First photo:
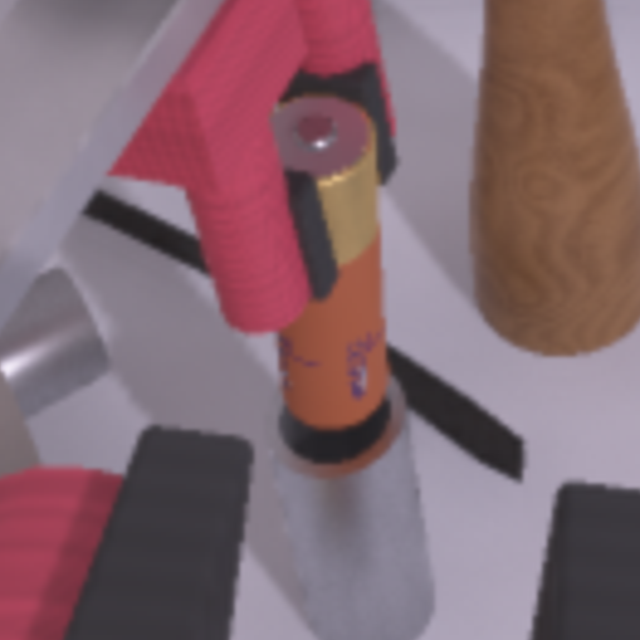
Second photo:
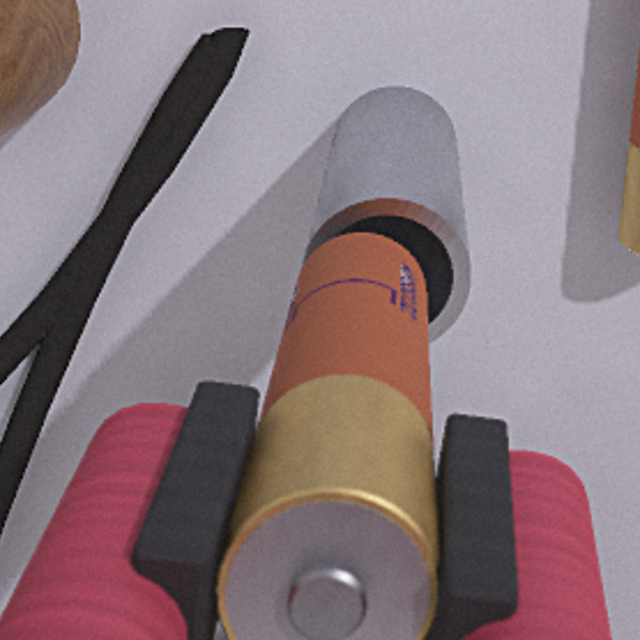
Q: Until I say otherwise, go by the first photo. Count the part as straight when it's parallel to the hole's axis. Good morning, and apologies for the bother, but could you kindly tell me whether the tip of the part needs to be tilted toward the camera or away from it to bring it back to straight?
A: Toward
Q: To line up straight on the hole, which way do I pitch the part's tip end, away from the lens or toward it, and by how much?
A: Toward the lens, 2°
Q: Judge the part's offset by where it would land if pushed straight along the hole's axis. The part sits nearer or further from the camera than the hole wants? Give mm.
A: Further, 2.6 mm.
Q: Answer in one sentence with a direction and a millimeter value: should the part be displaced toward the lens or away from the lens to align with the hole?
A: It should be displaced 2.6 mm toward the lens.
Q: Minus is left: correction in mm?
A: -0.9 mm
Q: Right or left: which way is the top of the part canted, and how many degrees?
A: Right, 4 degrees
